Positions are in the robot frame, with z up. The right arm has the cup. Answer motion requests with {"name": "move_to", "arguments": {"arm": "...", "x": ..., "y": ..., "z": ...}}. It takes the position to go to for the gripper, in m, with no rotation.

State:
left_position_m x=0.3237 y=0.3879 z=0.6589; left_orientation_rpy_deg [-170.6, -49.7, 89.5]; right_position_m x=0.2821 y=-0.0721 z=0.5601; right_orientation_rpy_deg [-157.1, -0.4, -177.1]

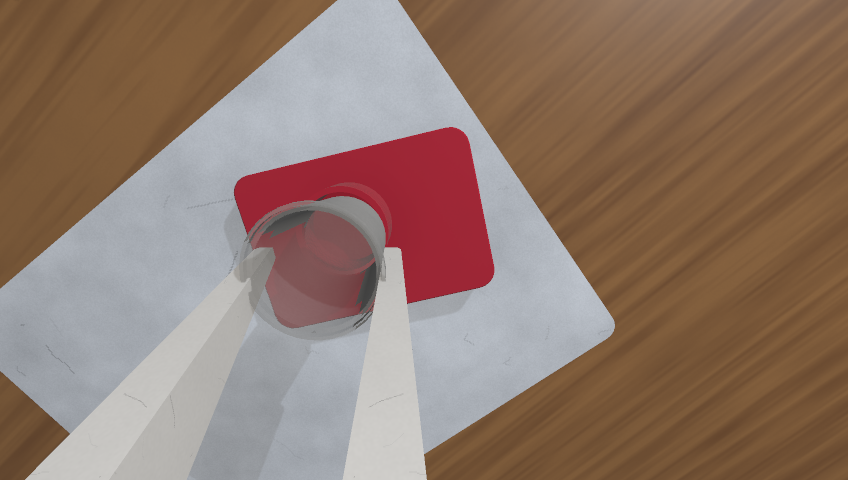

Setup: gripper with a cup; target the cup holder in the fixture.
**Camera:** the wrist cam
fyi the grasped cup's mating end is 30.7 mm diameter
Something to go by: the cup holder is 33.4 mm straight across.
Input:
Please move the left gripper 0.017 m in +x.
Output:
{"name": "move_to", "arguments": {"arm": "left", "x": 0.3407, "y": 0.3879, "z": 0.6589}}
